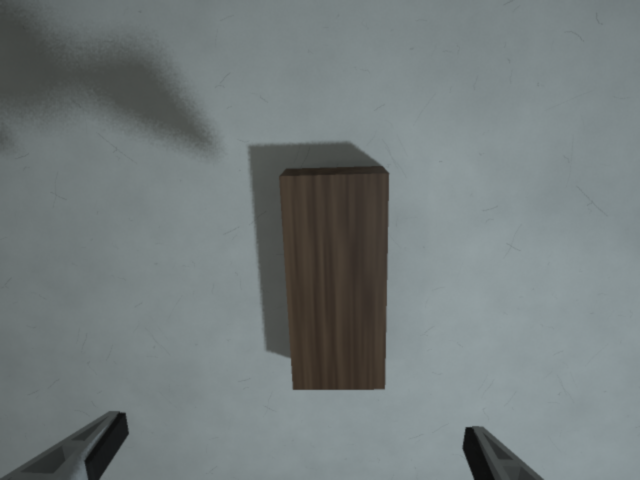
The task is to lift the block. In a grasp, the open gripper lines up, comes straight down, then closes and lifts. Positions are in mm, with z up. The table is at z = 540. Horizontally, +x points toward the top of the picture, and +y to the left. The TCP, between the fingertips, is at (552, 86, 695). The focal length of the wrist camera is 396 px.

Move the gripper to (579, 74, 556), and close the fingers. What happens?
It's held firmly, and lifts cleanly.
